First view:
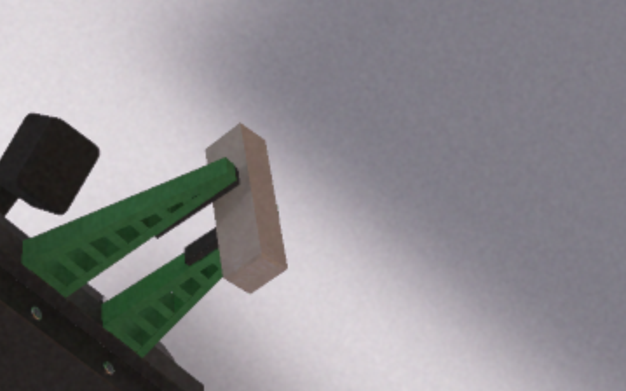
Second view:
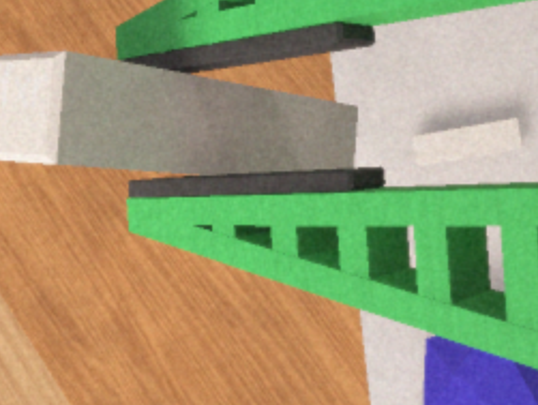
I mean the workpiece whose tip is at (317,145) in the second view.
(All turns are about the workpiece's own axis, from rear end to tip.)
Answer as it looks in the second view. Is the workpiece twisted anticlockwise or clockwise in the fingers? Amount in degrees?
5° clockwise
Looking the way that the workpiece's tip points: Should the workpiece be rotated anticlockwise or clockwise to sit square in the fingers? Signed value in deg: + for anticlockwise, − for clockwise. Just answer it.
5
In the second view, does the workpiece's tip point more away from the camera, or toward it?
Away
